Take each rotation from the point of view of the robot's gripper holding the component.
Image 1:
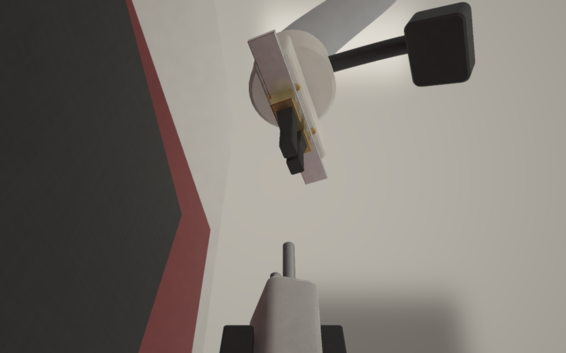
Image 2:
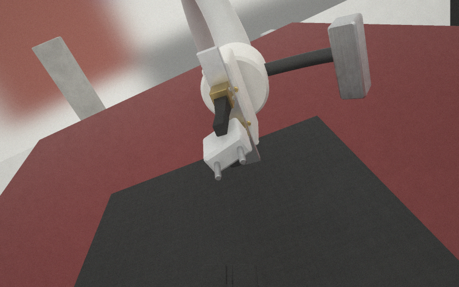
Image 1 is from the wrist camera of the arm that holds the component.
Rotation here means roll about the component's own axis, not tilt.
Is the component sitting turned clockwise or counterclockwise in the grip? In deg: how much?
clockwise, 15 degrees
